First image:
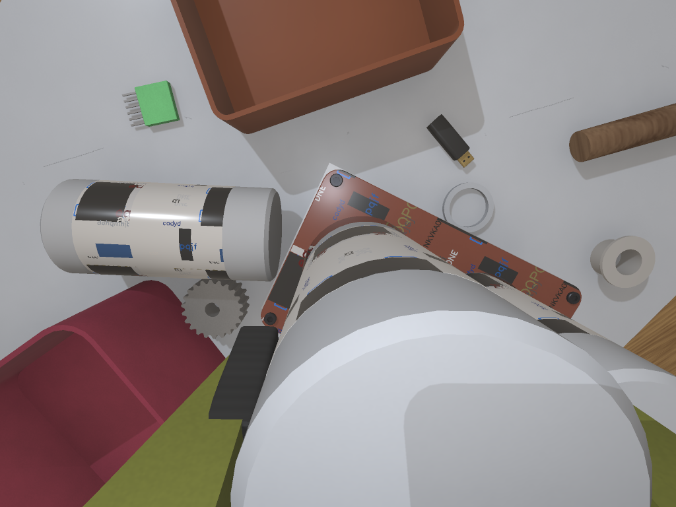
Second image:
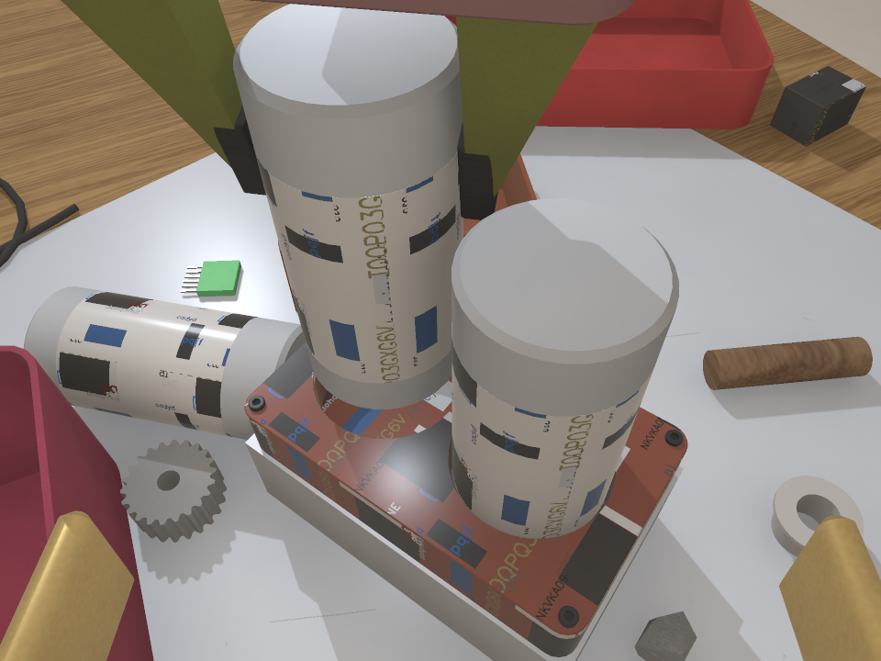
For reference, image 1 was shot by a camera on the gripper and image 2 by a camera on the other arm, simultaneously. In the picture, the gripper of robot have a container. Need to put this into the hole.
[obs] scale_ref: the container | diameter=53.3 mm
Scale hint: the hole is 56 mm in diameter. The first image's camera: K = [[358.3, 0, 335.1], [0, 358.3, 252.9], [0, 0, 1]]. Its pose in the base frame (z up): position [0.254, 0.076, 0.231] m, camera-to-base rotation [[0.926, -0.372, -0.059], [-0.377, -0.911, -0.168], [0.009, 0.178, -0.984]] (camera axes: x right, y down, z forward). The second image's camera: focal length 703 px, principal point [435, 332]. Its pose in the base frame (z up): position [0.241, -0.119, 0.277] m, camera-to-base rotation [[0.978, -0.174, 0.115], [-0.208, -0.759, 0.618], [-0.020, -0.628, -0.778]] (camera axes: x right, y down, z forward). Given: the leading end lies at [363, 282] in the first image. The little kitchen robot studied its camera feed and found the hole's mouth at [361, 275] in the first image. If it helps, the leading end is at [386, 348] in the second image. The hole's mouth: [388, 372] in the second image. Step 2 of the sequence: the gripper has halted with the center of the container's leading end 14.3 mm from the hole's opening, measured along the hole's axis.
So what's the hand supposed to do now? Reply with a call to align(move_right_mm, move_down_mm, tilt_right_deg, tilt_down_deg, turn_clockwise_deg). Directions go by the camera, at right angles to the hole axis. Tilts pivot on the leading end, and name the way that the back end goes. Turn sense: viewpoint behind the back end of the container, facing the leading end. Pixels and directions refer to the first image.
align(-0.1, 0.3, 0, 0, 0)

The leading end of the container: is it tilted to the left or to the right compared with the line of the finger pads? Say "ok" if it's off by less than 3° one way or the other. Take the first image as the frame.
ok
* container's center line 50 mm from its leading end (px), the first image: [378, 325]
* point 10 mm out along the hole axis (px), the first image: [362, 280]
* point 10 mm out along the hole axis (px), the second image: [386, 356]
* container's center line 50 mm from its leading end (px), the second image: [373, 246]
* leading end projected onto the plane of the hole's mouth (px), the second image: [389, 372]
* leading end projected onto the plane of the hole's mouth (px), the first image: [361, 274]

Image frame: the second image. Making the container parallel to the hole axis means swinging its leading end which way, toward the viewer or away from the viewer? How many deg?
0°

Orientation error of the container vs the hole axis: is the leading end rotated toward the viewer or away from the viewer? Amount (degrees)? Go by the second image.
0°
